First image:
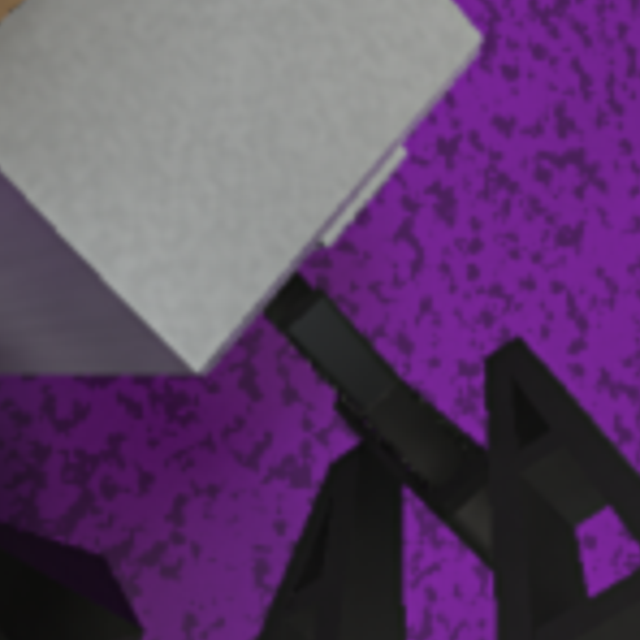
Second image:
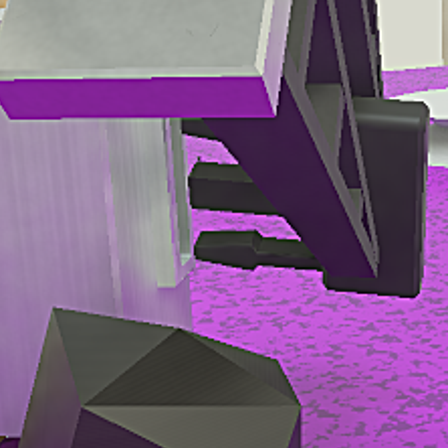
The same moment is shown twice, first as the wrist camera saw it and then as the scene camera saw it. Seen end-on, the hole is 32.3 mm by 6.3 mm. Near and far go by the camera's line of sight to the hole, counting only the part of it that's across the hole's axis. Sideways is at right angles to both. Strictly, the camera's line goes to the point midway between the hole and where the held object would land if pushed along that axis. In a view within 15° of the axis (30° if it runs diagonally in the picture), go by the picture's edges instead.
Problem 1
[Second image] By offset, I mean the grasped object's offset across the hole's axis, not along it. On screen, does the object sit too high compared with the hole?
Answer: No
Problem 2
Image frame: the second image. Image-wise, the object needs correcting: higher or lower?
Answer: Higher
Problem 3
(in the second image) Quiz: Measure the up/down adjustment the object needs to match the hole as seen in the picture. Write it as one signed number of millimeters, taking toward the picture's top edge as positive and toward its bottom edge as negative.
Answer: +2.3 mm
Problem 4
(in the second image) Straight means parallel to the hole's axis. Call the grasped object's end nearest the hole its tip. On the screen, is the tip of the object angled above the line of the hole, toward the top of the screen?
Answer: Yes
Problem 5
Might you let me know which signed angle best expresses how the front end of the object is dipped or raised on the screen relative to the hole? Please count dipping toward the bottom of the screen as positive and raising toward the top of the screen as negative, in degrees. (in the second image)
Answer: -5°
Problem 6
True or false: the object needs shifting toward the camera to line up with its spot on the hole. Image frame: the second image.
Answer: False
